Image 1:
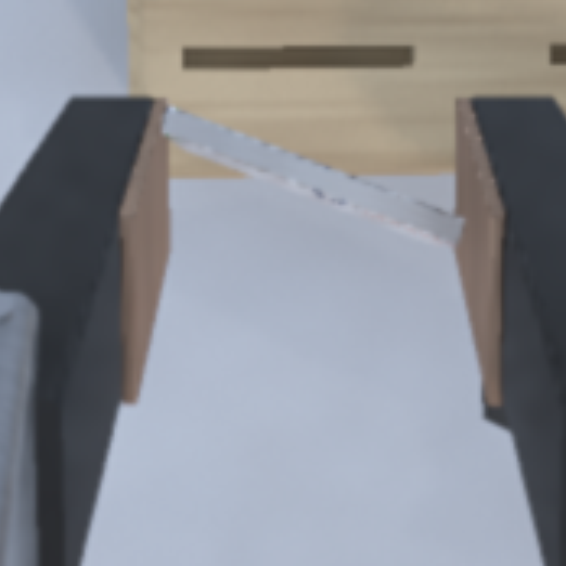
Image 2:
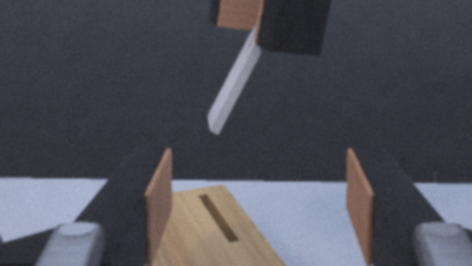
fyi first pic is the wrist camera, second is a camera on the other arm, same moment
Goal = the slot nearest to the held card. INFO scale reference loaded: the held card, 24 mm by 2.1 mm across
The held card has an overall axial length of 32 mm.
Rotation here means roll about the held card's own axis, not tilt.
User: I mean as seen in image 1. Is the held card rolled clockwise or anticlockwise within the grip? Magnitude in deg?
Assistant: Clockwise, 20.8 degrees
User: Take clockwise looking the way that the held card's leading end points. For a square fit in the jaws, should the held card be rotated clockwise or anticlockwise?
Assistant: Anticlockwise
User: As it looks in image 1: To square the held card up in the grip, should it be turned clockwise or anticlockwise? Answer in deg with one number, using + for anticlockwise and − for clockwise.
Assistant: 20.8
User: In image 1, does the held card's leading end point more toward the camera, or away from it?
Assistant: Away
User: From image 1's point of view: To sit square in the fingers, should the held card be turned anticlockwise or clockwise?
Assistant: Anticlockwise
